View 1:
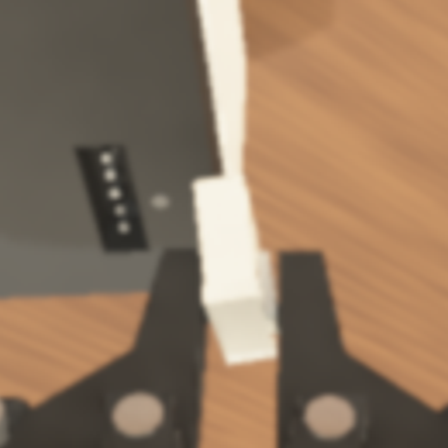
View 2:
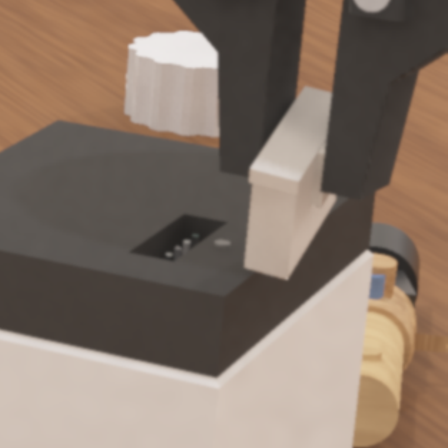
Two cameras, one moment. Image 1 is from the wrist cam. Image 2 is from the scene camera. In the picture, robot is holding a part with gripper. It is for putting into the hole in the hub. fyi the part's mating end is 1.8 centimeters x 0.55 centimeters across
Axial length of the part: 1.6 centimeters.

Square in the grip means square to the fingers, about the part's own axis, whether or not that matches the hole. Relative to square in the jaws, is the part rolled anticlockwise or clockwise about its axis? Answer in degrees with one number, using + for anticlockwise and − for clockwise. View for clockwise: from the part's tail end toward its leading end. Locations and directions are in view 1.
5
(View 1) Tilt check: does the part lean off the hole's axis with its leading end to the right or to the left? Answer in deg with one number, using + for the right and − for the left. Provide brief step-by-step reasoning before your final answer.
Leading end at [228, 212]
10 mm back along its center line: [237, 287]
If it were straight, that would be at [225, 274]
The difference has a component of 14.9 px to the right
At about 8.58 px/mm, that's 14.9 / 8.58 = 1.7 mm
Its tail end leans asin(1.7 / 10) = 10° that way, so its leading end points to the left
=> -10
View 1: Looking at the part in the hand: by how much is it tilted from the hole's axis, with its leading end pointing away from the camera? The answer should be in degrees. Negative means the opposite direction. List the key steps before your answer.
Leading end at [228, 212]
10 mm back along its center line: [237, 287]
If it were straight, that would be at [225, 274]
The difference has a component of 15.1 px further from the camera
At about 5.68 px/mm, that's 15.1 / 5.68 = 2.7 mm
Its tail end leans asin(2.7 / 10) = 16° that way, so its leading end points nearer to the camera
=> -16
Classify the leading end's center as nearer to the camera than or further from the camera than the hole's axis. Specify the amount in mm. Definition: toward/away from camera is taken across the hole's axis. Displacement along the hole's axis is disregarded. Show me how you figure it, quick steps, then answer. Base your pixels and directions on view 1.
View 1: leading end at [228, 212], hole at [113, 202]
View 2: leading end at [290, 235], hole at [179, 237]
Let g be the gap along the axis, d the offset away from view 1's camera, and s the offset to the right in view 1
s ≈ 14.2 mm
In view 1 it looks -1.0 mm out along the axis: 0.71 g + 0.7 d - 0.06 s = -1.0
In view 2 it looks 1.3 mm out along the axis: 0.95 g - 0.26 d - 0.18 s = 1.3
Solving: g = 3.1 mm, d = -3.4 mm
=> 3.4 mm nearer
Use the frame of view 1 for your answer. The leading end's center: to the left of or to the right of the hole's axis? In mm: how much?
14.2 mm right
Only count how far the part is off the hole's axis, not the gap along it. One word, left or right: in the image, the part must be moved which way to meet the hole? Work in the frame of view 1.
left
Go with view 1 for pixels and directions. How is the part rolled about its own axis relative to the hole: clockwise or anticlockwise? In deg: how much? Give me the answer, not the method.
2° anticlockwise
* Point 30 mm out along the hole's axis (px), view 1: [80, 402]
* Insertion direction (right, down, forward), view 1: [0.00, -0.73, 0.69]
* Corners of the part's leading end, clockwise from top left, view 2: [293, 191], [335, 202], [286, 281], [244, 269]
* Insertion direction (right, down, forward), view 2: [-0.02, 0.94, 0.35]
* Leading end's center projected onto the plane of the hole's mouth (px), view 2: [288, 257]
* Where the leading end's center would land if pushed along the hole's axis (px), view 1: [229, 195]
